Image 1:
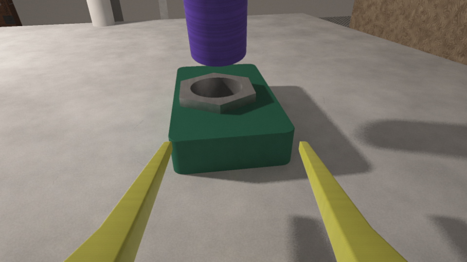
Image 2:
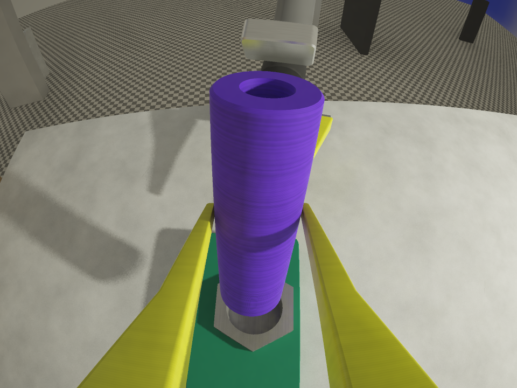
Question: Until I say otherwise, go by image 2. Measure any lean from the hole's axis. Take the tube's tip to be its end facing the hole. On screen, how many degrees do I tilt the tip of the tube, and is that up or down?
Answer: 14°, up

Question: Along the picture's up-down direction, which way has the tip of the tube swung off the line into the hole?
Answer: Downward

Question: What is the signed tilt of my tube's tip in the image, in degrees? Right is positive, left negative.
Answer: -3°

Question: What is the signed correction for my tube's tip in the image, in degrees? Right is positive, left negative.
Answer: 3°

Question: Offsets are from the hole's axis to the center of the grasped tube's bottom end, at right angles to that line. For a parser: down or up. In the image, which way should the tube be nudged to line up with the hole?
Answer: down

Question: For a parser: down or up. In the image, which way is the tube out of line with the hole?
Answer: up

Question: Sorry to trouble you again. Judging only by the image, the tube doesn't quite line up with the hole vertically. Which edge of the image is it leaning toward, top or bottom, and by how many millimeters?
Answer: Top, 5.6 mm

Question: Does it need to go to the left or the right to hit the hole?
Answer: right

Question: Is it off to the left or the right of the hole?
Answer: left
